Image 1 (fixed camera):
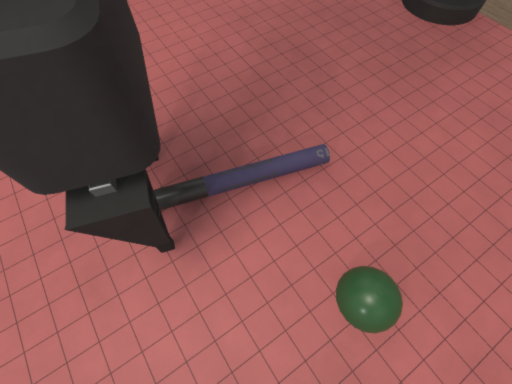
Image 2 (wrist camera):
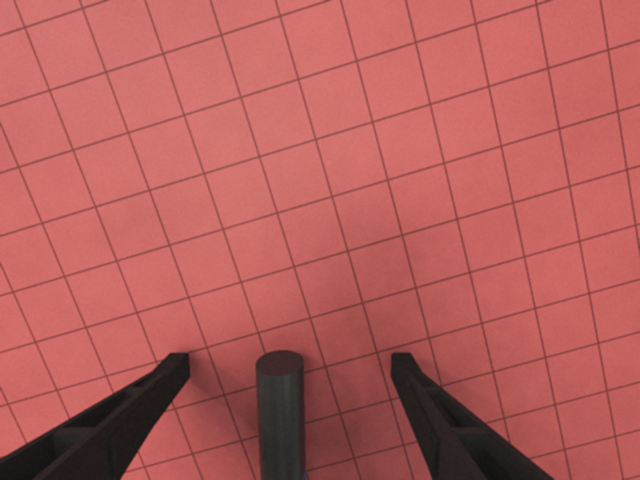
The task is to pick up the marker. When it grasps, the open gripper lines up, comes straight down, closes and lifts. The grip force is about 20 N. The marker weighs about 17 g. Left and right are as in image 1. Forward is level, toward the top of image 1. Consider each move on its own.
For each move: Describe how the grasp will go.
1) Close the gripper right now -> It's held firmly, and lifts cleanly.
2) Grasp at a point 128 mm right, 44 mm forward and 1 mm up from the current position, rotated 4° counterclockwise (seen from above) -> It's held firmly, and lifts cleanly.
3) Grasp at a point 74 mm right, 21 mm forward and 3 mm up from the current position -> It's held firmly, and lifts cleanly.
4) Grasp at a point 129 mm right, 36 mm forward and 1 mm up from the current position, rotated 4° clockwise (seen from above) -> It's held firmly, and lifts cleanly.
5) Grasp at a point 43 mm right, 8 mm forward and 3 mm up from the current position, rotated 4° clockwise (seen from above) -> It's held firmly, and lifts cleanly.
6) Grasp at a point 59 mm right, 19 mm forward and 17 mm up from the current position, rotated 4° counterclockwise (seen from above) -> The fingers miss it, and close on air.
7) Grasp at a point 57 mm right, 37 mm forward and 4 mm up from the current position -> It's held firmly, and lifts cleanly.
